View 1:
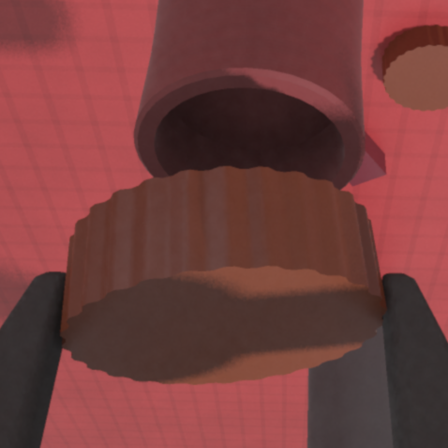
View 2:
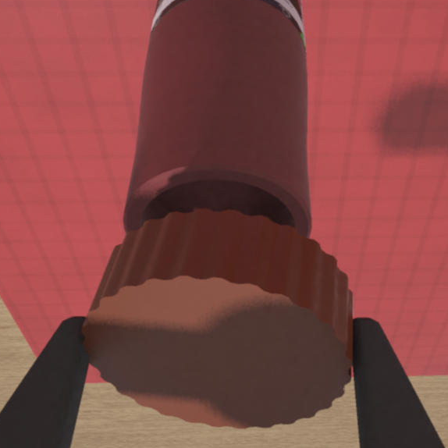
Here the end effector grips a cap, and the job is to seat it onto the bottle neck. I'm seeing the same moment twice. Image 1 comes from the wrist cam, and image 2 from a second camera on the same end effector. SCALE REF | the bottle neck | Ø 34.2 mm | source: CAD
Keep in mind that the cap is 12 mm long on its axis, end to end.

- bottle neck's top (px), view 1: (249, 152)
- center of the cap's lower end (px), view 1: (224, 245)
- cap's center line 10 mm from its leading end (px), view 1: (227, 317)
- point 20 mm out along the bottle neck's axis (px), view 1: (239, 275)
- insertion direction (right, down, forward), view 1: [0.01, -0.73, 0.69]
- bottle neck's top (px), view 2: (218, 231)
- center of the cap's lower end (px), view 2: (229, 296)
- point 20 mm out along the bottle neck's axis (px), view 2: (212, 331)
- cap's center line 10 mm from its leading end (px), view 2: (218, 350)
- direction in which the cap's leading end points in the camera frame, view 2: [0.09, -0.65, 0.76]
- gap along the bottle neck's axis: 15 mm
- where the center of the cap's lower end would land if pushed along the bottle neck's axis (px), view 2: (232, 225)
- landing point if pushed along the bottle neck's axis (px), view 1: (233, 159)

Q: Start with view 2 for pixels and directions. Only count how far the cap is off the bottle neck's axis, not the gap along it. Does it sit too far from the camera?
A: No.

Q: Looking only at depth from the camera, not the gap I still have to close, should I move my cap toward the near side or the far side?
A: Toward the far side.

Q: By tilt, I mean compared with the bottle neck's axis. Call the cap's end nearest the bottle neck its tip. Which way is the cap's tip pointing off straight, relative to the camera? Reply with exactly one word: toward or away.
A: away

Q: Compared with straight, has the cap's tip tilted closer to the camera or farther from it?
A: Farther from the camera.

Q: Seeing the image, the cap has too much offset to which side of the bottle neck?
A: The right

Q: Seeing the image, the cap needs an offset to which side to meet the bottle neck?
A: The left

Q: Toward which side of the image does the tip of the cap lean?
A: Right

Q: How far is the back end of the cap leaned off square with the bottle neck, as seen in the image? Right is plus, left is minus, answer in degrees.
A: -7.4°

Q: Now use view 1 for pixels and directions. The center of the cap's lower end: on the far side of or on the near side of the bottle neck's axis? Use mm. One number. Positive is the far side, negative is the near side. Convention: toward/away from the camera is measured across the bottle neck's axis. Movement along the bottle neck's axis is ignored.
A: 2
